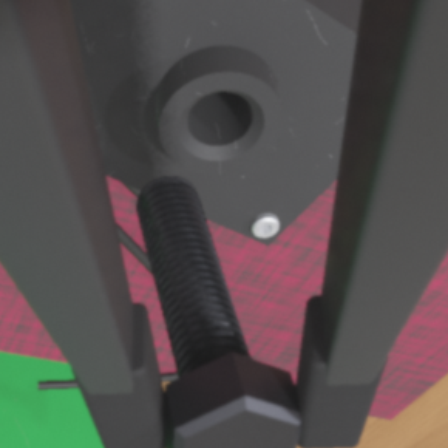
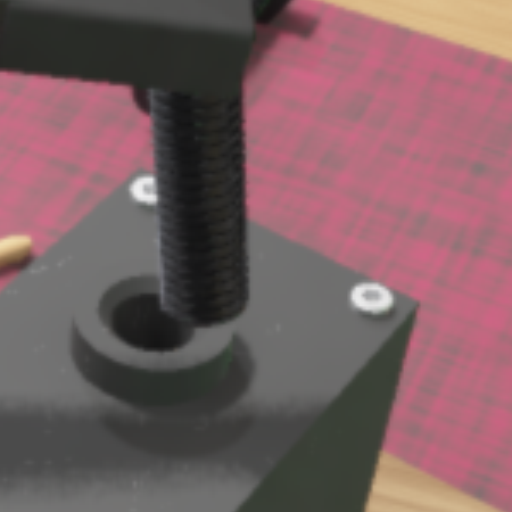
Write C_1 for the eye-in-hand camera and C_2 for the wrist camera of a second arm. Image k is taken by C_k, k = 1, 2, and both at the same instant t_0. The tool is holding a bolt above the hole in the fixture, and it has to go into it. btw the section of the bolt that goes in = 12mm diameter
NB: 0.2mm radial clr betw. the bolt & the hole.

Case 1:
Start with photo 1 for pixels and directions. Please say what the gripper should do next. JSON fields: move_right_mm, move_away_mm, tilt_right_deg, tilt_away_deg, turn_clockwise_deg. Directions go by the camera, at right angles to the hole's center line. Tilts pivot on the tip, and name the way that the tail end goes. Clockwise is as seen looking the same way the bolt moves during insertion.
{"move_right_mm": 11.8, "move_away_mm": -3.8, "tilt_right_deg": -6, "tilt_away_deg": 8, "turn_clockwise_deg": 0}
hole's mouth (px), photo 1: [221, 126]
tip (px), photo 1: [167, 202]
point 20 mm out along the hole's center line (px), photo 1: [234, 206]
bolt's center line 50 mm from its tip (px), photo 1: [226, 407]
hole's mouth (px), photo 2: [154, 313]
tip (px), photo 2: [205, 302]
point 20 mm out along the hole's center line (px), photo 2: [169, 203]
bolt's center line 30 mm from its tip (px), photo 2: [197, 108]
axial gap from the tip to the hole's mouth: 12.7 mm
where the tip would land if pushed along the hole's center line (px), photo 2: [194, 370]
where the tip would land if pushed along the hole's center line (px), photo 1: [161, 152]
